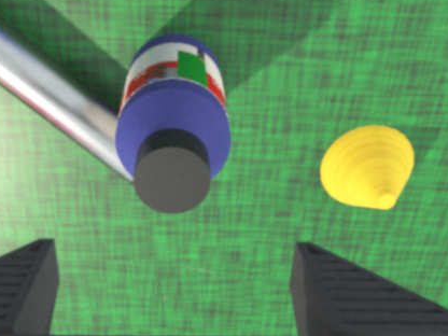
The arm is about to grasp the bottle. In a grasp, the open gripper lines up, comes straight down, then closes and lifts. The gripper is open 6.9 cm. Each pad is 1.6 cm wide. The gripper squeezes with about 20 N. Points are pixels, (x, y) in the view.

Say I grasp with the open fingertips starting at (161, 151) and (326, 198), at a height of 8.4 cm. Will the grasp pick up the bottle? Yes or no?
No
